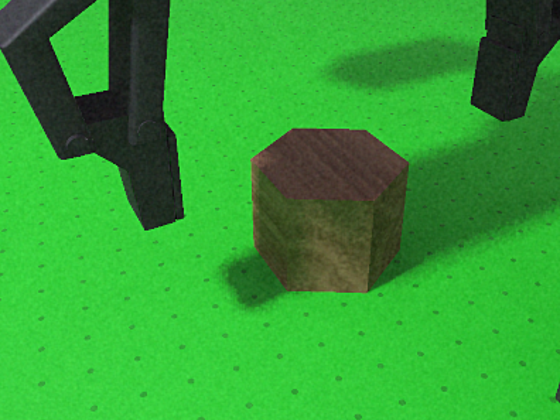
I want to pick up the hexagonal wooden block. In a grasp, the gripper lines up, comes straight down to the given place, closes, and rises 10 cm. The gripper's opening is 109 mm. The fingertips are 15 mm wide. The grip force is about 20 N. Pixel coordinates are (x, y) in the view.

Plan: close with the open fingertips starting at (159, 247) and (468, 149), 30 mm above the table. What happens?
It's held firmly, and lifts cleanly.
